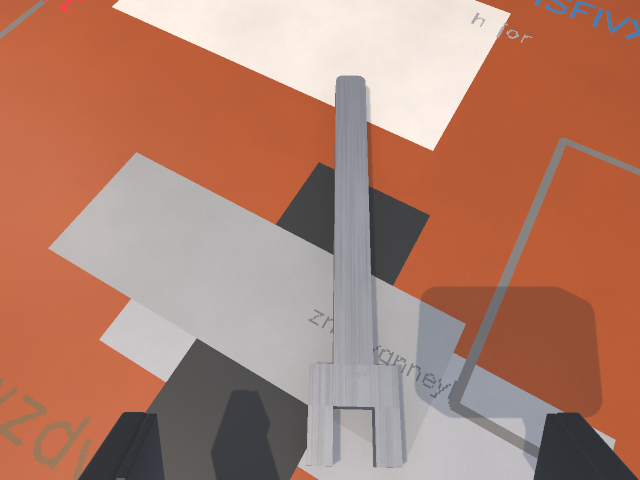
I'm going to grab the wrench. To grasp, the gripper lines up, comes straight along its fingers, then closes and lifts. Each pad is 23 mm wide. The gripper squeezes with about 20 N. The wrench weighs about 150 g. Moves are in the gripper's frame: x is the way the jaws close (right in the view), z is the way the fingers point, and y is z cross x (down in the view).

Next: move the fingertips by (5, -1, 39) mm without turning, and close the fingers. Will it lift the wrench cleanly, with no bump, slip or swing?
No

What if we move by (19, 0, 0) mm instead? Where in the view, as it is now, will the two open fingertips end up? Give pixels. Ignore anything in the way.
(240, 450) and (614, 450)

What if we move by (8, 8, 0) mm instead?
(197, 474) and (565, 474)

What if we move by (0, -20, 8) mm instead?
(164, 361) and (535, 362)
